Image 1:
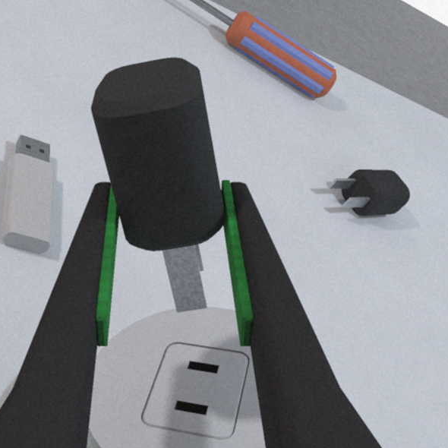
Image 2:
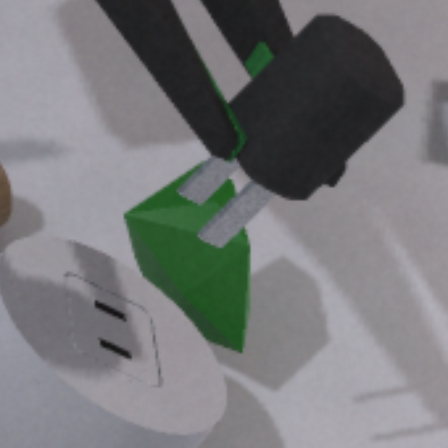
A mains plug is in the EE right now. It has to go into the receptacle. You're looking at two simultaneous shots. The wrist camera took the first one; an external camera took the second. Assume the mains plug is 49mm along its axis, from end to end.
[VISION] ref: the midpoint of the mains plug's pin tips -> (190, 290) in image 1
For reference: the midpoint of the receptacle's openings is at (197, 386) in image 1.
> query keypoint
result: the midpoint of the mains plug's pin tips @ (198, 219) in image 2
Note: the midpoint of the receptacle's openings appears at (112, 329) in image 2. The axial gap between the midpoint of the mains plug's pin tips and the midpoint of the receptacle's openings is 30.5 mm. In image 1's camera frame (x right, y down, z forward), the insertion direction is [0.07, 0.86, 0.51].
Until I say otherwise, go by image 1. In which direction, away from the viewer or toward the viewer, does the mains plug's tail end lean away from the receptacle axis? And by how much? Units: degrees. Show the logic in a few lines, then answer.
If it were straight, the mains plug would be seen about 50° from end-on
It's seen about 52° from end-on
Its tail end leans 52 - 50 = 2° away from the viewer, so its tip points toward the viewer
So: away, 2°

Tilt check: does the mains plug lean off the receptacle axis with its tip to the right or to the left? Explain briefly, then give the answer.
Tip at (190, 290)
30 mm back along its center line: (164, 169)
If it were straight, that would be at (183, 169)
The difference has a component of 19.3 px to the left
At about 5.19 px/mm, that's 19.3 / 5.19 = 3.7 mm
Its tail end leans asin(3.7 / 30) = 7° that way, so its tip points to the right
So: right

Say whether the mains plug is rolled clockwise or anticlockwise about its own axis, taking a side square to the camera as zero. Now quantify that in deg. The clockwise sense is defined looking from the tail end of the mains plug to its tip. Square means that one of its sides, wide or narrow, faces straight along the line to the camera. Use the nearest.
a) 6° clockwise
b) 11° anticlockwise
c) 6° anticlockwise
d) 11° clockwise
a

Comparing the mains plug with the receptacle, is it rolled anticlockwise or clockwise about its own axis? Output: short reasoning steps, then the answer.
Across its tip, its midline runs from (176, 292) to (205, 287)
Matched to the receptacle, that would run from (177, 289) to (205, 290)
So it's rolled about 16° anticlockwise
So: anticlockwise

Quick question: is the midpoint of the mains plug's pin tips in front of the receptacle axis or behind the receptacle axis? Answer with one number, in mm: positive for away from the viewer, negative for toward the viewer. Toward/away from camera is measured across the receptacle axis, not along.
-0.5
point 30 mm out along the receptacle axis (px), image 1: (191, 290)
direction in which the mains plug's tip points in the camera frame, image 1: [0.19, 0.86, 0.47]
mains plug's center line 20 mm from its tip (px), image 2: (266, 152)
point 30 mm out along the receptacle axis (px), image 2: (197, 223)
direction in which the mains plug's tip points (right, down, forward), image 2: [-0.68, 0.68, 0.27]
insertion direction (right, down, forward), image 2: [-0.59, 0.74, 0.32]
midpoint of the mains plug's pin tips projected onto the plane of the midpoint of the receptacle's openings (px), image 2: (112, 328)
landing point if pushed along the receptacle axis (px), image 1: (196, 388)

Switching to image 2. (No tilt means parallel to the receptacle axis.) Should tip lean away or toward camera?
away

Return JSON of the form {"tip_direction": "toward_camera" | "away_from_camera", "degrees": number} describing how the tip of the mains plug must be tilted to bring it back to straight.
{"tip_direction": "away_from_camera", "degrees": 3}

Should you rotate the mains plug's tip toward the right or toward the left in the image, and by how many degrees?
Toward the right, 7°

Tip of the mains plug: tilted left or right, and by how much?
Left by 7°
